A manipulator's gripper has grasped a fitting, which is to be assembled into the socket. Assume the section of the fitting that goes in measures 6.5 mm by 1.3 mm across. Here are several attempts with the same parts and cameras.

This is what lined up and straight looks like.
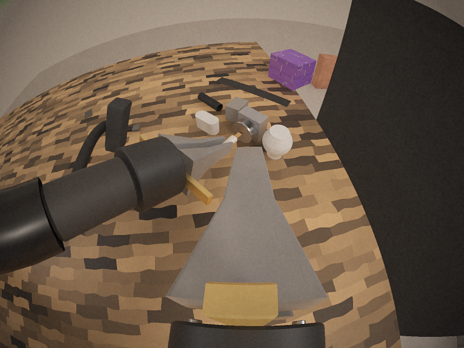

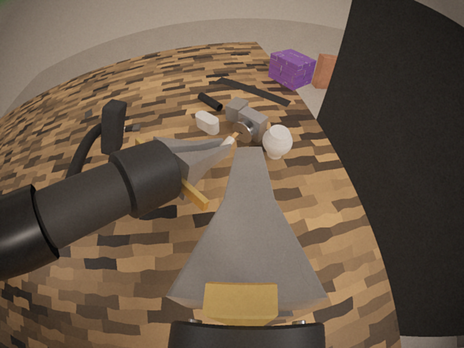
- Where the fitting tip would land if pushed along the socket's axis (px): (241, 129)
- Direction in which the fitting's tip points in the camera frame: [0.60, -0.71, 0.37]

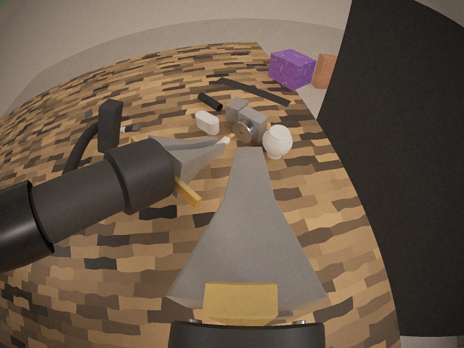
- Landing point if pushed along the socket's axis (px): (238, 130)
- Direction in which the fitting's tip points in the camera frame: [0.66, -0.62, 0.42]

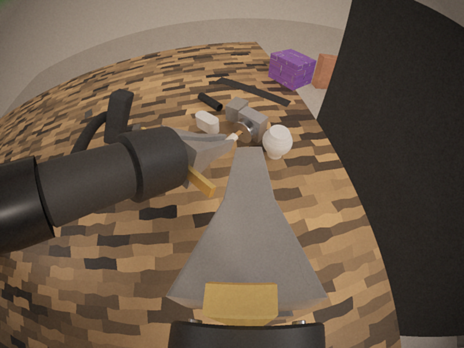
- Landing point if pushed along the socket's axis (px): (241, 131)
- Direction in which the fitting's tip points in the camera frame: [0.66, -0.62, 0.42]

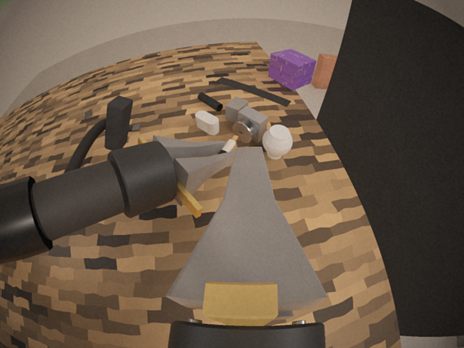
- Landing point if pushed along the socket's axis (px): (241, 131)
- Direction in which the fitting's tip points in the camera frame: [0.48, -0.72, 0.50]

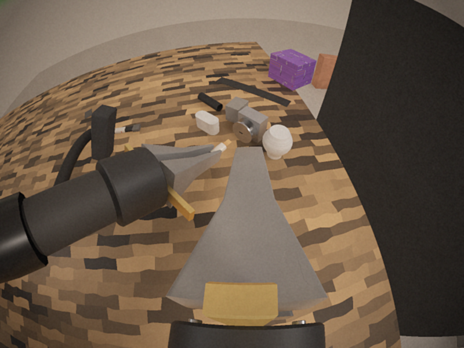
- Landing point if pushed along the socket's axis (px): (241, 131)
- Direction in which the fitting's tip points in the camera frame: [0.66, -0.62, 0.42]

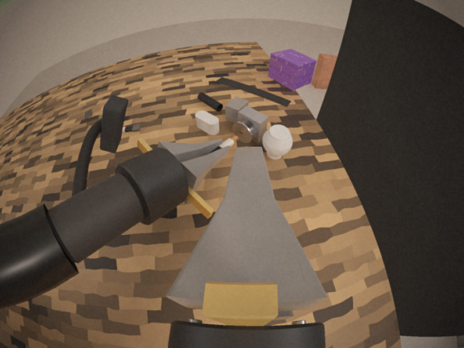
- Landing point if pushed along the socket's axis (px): (239, 134)
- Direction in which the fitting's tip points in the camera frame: [0.66, -0.59, 0.46]

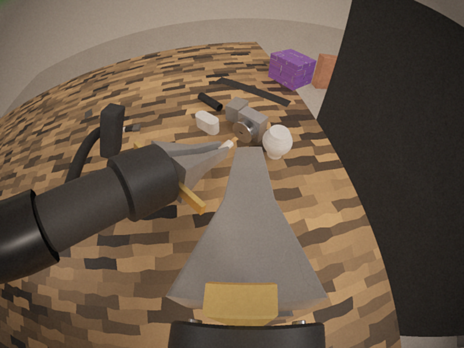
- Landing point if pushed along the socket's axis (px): (242, 133)
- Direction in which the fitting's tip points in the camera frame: [0.67, -0.61, 0.43]
